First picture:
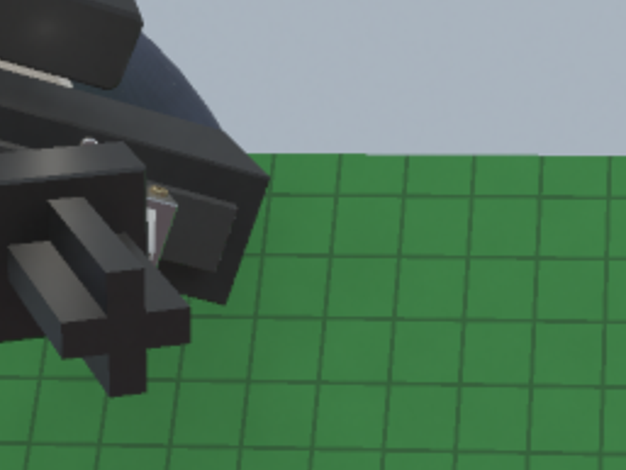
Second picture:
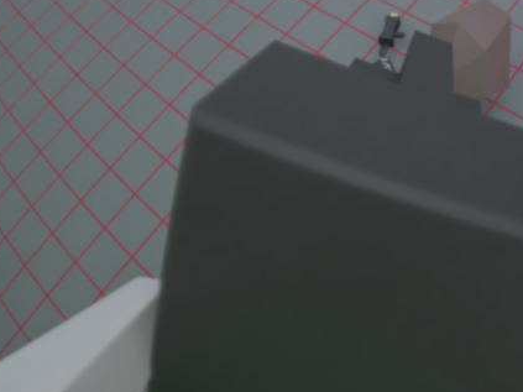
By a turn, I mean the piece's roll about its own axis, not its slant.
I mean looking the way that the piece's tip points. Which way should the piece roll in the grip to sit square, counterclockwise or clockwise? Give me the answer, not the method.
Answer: Counterclockwise
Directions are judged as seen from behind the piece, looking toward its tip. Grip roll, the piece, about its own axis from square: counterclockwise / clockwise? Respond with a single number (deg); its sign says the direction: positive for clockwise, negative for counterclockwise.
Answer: 20.6
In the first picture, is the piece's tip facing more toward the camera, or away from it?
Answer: Toward
